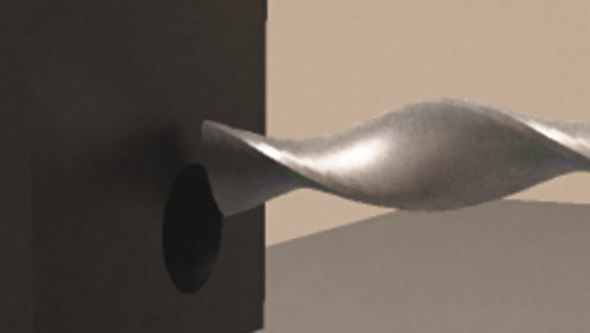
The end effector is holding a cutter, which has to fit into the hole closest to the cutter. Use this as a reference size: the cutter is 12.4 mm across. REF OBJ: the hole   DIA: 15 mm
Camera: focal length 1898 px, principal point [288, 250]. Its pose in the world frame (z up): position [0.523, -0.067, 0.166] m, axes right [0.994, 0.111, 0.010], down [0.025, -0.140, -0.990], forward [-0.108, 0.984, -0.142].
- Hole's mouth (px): [193, 228]
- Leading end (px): [216, 168]
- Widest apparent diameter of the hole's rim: 131 px
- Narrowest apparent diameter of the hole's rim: 59 px
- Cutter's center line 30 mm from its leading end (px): [474, 152]
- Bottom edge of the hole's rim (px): [189, 294]
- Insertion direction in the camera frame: [-0.91, -0.07, 0.41]
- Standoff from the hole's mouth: 0.25 cm
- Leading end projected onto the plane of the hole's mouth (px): [196, 167]
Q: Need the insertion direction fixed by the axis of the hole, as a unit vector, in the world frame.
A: [-0.95, 0.31, 0.00]
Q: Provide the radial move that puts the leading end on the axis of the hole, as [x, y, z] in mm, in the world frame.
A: [-0.2, -0.7, -6.9]
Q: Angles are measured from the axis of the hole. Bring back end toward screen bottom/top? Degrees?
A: Toward screen bottom, 6°
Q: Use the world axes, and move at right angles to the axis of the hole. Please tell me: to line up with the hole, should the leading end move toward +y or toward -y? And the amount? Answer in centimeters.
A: -y, 0.07 cm
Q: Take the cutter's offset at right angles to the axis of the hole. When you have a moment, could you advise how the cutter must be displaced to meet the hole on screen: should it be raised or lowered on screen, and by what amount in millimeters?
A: Lowered, 7.0 mm
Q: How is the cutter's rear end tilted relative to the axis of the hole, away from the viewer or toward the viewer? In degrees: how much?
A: Away, 5 degrees
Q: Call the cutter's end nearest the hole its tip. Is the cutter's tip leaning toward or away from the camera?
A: It's leaning toward the camera.
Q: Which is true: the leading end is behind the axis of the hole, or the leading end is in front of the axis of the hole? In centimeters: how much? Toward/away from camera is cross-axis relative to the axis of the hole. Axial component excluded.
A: In front, 0.02 cm
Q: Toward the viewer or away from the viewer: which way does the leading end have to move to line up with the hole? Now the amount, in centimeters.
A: Away, 0.02 cm
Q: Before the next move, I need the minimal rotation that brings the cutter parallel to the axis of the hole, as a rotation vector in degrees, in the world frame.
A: [2, 5, -6]
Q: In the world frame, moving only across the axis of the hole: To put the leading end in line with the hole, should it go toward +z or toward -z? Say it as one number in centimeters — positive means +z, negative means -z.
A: -0.69
